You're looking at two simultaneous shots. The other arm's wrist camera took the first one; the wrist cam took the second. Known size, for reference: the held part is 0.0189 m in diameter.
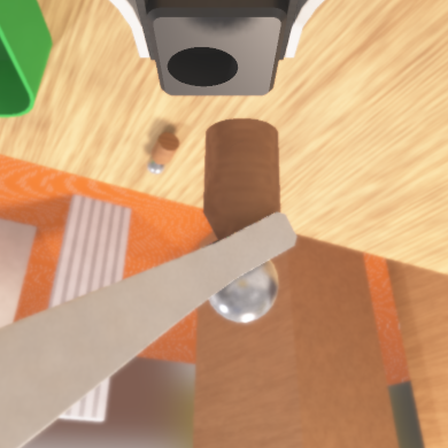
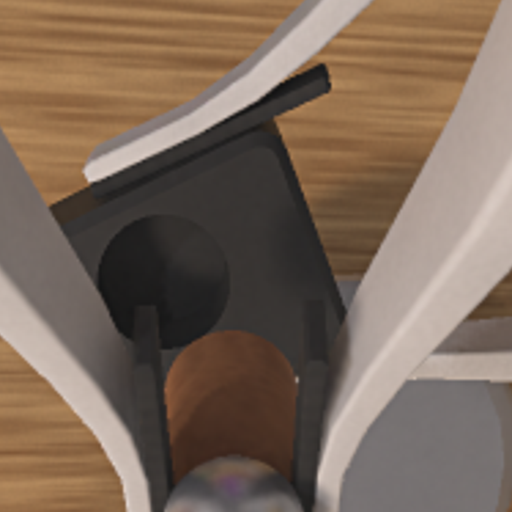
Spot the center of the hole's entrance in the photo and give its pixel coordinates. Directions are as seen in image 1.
(202, 68)
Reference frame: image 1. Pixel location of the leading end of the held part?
(241, 132)
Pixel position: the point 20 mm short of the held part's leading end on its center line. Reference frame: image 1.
(241, 207)
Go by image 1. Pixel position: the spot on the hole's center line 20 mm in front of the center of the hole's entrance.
(201, 129)
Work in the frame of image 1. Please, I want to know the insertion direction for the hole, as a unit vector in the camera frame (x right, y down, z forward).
[0.00, -0.90, 0.44]
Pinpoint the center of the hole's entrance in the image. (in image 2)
(163, 284)
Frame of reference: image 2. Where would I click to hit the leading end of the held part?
(230, 394)
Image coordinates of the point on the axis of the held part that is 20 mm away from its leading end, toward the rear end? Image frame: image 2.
(232, 459)
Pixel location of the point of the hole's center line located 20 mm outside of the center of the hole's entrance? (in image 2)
(167, 333)
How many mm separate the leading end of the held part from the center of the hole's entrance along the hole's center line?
23.3 mm
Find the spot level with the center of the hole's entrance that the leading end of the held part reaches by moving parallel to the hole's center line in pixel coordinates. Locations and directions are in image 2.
(221, 332)
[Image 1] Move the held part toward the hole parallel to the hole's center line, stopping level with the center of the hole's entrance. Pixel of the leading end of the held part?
(239, 57)
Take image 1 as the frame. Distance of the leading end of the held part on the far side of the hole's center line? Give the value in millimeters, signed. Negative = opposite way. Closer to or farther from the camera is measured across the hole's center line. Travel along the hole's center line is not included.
-4.9
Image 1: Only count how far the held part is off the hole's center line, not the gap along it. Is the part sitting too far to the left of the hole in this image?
No
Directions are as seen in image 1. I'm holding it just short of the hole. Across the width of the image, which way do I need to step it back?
To the left.
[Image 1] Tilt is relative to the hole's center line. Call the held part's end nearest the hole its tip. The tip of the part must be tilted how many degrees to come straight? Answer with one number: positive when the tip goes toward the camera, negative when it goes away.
-3°
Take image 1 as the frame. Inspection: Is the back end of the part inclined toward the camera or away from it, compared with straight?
The back end is inclined 3° away from the camera.
